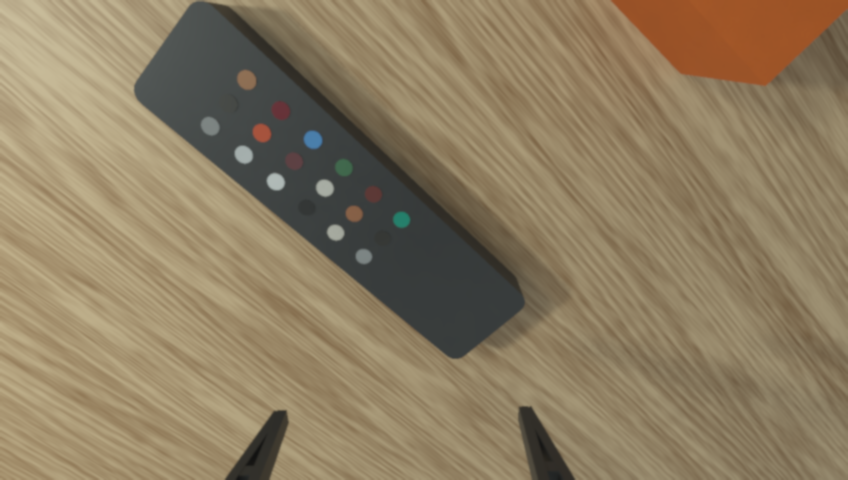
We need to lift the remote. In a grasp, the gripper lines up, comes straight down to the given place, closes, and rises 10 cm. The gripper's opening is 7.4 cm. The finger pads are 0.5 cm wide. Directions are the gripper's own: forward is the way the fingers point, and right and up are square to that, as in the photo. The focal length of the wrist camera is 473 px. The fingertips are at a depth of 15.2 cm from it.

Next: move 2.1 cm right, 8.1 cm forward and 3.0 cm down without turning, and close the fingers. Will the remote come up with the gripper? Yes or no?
No

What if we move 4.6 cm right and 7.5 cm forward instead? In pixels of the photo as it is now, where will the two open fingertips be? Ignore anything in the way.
(429, 296) and (589, 293)

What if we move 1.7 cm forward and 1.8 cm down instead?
(307, 420) and (507, 417)

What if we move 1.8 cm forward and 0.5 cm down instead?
(302, 389) and (507, 386)

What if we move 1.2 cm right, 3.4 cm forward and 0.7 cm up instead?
(339, 337) and (534, 333)

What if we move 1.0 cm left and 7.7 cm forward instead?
(311, 296) and (467, 293)

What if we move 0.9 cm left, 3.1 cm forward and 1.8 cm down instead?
(292, 393) and (478, 390)
